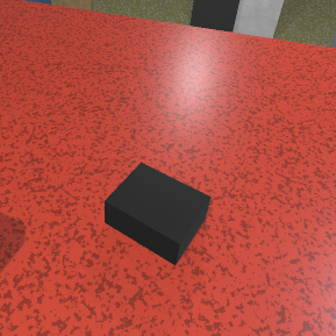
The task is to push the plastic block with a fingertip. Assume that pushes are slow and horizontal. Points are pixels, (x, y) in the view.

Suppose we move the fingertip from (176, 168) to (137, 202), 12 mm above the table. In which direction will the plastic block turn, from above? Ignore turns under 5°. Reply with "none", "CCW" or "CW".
CCW
